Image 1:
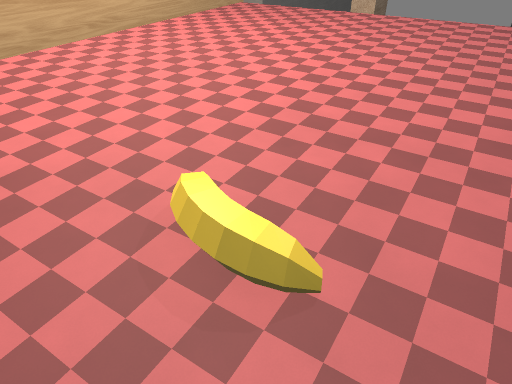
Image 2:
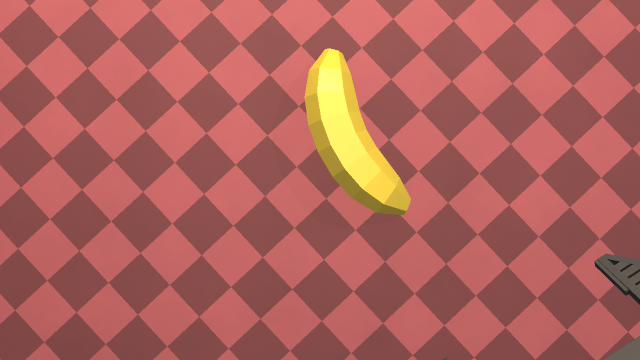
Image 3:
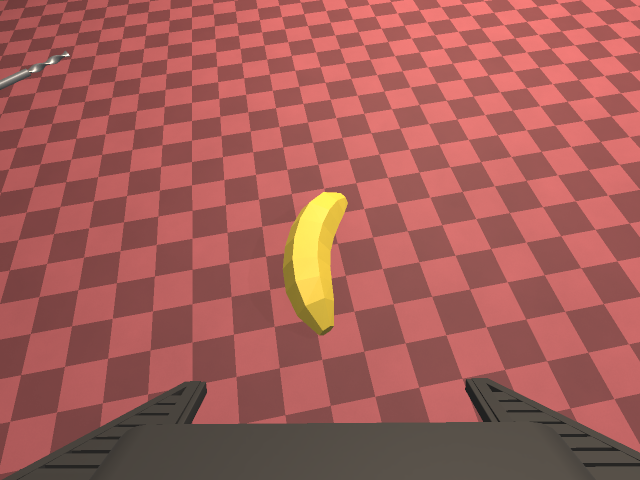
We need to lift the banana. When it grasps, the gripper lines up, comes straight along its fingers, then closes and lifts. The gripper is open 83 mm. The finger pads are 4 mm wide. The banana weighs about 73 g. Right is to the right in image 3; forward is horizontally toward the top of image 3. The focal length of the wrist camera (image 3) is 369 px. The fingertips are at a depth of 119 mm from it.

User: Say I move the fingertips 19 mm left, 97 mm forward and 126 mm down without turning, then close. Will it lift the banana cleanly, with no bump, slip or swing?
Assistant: Yes.

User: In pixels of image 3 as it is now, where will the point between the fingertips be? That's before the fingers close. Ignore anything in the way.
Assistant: (307, 279)

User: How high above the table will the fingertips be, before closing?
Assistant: 9 mm

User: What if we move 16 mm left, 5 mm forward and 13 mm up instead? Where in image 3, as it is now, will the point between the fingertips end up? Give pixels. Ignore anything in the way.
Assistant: (281, 360)

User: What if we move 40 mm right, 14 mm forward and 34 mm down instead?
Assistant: (429, 365)

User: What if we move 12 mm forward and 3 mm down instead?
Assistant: (333, 350)

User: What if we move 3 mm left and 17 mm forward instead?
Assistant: (323, 333)
